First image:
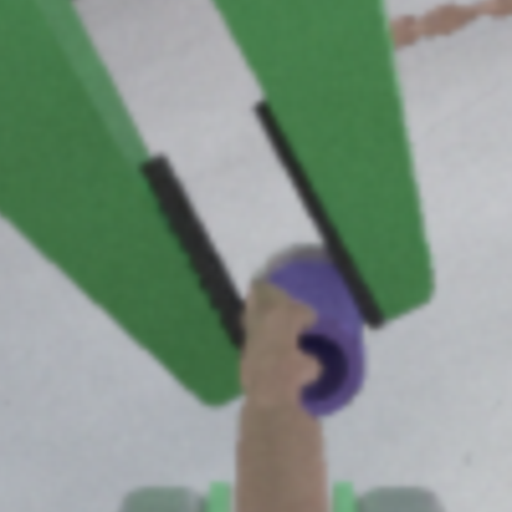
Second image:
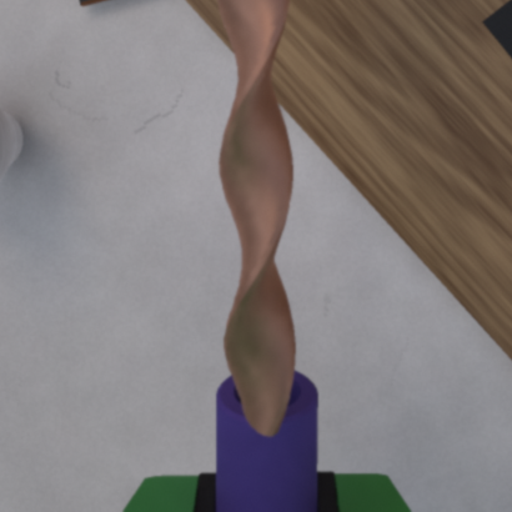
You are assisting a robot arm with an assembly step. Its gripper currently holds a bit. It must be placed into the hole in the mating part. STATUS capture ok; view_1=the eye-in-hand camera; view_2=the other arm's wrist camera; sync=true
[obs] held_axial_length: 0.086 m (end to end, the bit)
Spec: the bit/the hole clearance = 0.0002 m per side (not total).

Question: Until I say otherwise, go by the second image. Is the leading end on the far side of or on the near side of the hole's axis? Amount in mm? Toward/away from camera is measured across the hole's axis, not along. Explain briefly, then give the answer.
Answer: The second image: leading end at (261, 413), hole at (267, 390)
The first image: leading end at (280, 307), hole at (311, 368)
Let g be the gap along the axis, d the offset away from the second image's camera, and s the offset to the right in the second image
s ≈ -0.7 mm
In the second image it looks -2.3 mm out along the axis: 0.86 g + 0.51 d = -2.3
In the first image it looks -6.8 mm out along the axis: 0.32 g + 0.85 d + 0.42 s = -6.8
Solving: g = 2.4 mm, d = -8.6 mm
=> 8.6 mm to the near side
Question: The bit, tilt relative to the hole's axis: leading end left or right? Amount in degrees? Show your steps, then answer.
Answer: Leading end at (261, 413)
30 mm back along its center line: (255, 144)
If it were straight, that would be at (262, 142)
The difference has a component of 6.4 px left
At about 9.52 px/mm, that's 6.4 / 9.52 = 0.7 mm
Its back end leans asin(0.7 / 30) = 1° that way, so its leading end points right
=> 1° right
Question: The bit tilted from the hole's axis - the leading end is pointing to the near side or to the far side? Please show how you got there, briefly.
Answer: If it were straight, the bit would be seen about 58° from end-on
It's seen about 56° from end-on
Its back end leans 58 - 56 = 2° to the near side, so its leading end points to the far side
=> Far side
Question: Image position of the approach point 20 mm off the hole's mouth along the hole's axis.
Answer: (268, 230)
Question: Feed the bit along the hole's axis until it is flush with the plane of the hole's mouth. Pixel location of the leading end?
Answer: (260, 435)
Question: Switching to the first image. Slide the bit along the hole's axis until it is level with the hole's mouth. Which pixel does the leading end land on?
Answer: (280, 301)
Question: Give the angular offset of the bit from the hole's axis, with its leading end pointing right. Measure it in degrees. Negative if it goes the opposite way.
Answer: 0
